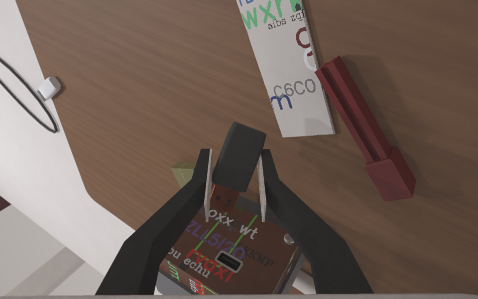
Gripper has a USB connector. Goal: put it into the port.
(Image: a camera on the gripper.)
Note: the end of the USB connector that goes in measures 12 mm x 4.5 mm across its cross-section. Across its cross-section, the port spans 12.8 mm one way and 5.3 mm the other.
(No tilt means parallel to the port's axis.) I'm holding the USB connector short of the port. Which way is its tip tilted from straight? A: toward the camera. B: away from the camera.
A
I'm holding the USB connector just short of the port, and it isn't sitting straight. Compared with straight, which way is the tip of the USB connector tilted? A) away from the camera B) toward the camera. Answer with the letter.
B
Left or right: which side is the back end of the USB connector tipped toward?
Right
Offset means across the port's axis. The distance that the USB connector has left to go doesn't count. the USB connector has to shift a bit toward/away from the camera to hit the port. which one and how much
toward, 3 mm
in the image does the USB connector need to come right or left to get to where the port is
right
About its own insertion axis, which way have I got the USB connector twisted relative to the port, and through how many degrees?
Counterclockwise, through 33 degrees.
